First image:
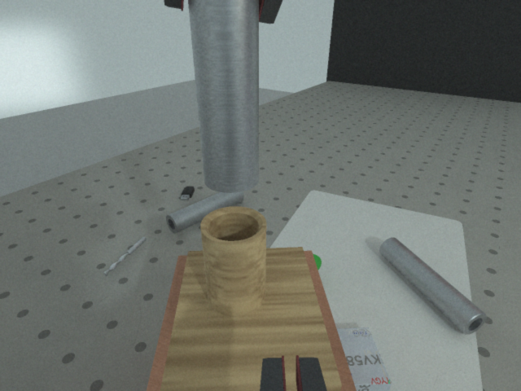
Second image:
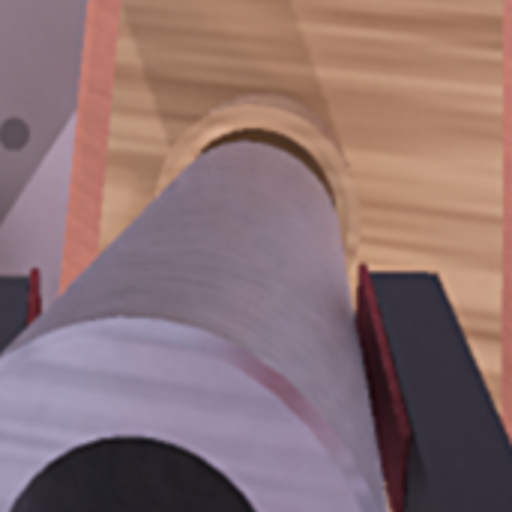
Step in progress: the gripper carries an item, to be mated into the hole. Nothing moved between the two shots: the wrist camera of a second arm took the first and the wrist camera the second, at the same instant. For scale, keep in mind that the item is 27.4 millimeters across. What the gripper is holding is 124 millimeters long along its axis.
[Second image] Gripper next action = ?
It's lined up and straight, so slide it straight in.
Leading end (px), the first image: [231, 179]
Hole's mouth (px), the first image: [233, 223]
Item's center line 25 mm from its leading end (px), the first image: [229, 131]
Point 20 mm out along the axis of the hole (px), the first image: [232, 190]
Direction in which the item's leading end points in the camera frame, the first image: [0.00, 0.87, 0.49]
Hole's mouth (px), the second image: [256, 212]
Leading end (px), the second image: [249, 236]
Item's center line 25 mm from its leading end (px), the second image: [240, 266]
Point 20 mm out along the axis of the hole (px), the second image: [251, 229]
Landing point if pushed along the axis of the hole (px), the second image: [256, 212]
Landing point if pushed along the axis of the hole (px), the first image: [233, 223]
